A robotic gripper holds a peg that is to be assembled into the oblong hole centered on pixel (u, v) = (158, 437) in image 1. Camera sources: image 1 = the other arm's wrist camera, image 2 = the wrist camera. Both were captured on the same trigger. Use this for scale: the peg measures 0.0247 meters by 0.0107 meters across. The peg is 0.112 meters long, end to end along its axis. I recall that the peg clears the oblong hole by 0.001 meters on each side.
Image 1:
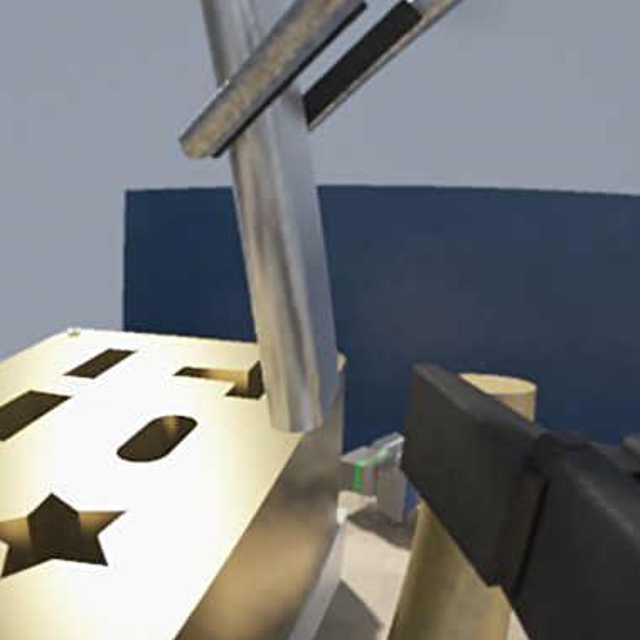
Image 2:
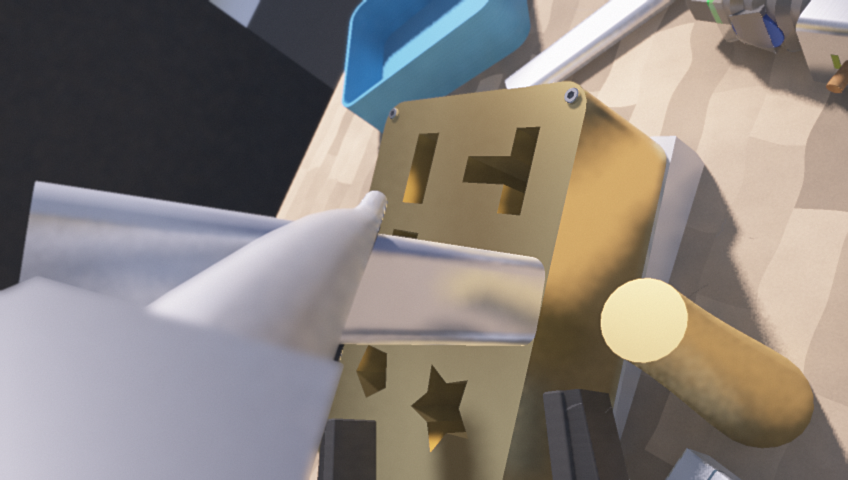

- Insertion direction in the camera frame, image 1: [0.06, 0.97, 0.25]
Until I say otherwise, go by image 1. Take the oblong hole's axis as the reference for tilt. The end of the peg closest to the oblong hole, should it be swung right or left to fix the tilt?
It should be swung left.
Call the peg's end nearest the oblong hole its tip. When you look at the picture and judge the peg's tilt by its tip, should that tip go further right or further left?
The tip should go further left.
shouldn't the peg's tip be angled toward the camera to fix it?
yes
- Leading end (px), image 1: [306, 402]
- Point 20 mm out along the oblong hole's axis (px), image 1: [152, 352]
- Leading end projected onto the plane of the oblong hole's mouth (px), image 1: [305, 455]
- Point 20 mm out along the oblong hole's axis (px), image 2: [425, 278]
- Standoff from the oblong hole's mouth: 12.0 mm
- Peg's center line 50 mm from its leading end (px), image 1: [271, 149]
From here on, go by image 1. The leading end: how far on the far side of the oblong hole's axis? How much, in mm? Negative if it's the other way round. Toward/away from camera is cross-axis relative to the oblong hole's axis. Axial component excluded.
-11.3
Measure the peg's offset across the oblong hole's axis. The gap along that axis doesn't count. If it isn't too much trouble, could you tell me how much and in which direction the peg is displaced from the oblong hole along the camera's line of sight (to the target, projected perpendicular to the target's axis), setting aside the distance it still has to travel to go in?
11.3 mm toward the camera
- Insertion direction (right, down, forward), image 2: [0.73, 0.20, 0.66]
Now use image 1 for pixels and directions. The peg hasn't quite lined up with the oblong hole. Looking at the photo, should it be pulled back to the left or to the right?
It should be pulled back to the left.
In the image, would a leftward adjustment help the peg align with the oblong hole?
Yes
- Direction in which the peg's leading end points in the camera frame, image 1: [0.18, 0.94, 0.29]
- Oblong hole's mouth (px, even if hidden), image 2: [468, 287]
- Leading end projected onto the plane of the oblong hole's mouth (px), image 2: [550, 306]
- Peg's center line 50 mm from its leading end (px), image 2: [370, 288]
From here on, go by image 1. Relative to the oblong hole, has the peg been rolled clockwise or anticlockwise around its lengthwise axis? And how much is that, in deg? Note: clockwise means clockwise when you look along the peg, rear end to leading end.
0°
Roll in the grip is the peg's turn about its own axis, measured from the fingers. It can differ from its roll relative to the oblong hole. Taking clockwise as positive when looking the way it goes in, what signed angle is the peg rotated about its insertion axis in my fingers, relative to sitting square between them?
-15°
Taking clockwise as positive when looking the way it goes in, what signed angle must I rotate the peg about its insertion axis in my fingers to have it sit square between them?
15°
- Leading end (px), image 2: [526, 301]
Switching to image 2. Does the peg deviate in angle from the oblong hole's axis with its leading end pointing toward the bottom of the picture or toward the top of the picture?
Up
